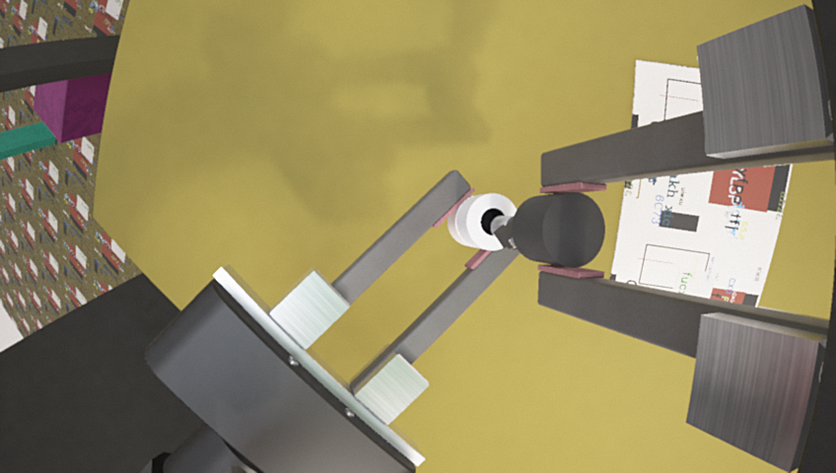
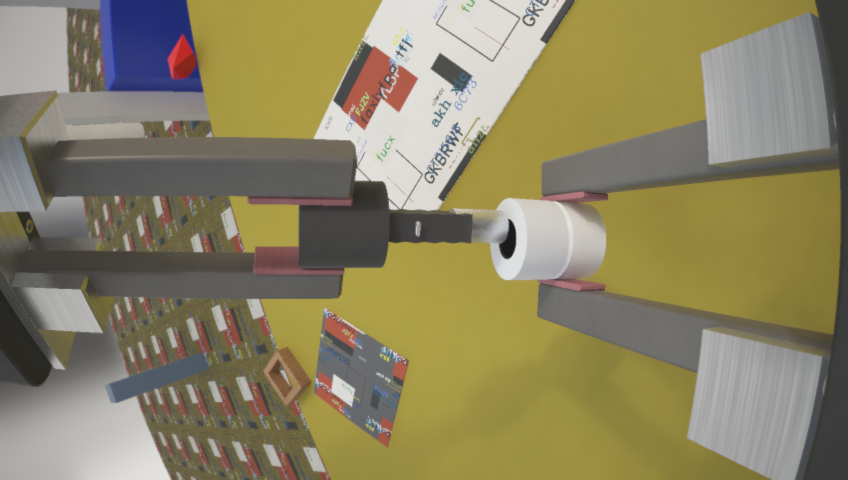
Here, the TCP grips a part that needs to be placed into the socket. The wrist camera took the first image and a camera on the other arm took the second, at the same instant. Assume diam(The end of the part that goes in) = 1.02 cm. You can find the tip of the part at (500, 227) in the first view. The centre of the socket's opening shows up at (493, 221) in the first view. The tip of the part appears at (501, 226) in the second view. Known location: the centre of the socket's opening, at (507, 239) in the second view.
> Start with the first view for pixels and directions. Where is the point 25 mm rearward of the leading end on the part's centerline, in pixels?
(526, 228)
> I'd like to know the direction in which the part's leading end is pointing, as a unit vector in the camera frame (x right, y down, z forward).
[-0.23, -0.03, 0.97]
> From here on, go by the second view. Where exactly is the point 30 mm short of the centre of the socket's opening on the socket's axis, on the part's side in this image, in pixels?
(412, 236)
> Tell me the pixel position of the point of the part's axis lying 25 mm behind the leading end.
(423, 225)
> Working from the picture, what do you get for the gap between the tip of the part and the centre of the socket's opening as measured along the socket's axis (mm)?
1.8 mm
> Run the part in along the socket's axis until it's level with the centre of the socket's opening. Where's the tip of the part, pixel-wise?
(506, 226)
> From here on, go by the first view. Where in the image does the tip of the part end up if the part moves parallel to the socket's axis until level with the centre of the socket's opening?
(499, 227)
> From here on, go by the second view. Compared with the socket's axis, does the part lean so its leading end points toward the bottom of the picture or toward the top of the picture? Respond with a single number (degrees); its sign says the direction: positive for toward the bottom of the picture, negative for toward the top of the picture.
-1
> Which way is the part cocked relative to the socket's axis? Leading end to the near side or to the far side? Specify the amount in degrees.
Near side, 1°
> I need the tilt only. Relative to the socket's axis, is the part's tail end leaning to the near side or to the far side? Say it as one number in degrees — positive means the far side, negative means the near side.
1
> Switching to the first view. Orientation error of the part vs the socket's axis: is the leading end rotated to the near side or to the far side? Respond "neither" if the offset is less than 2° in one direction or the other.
neither
